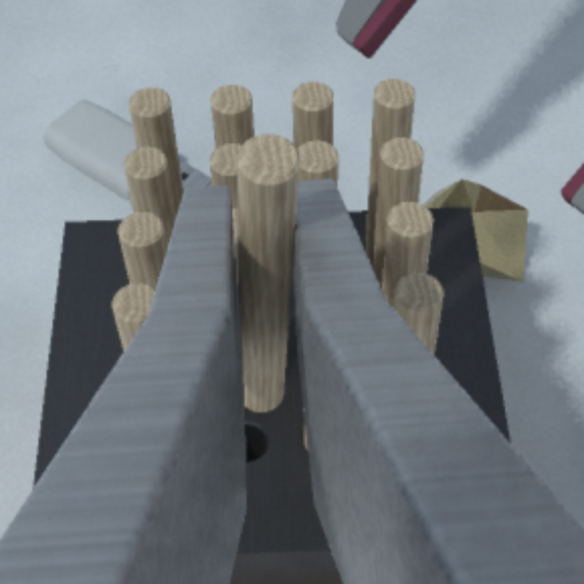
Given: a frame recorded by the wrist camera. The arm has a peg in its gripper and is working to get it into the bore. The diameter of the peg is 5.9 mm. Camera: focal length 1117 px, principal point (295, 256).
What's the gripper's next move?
Swing the peg's tail end 3 deg left and 6 deg away from the camera, pivoting on its tip. Shift the peg 2.7 mm left and 3.7 mm away from the camera. Then push it straight in.
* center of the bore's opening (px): (246, 441)
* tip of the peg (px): (261, 392)
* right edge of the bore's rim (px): (266, 439)
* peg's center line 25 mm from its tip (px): (264, 300)
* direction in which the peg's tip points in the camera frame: [-0.04, 0.52, 0.85]

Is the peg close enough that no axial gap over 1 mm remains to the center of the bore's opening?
no
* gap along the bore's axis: 19.7 mm
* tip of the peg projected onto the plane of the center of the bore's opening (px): (266, 462)
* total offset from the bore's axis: 4.6 mm
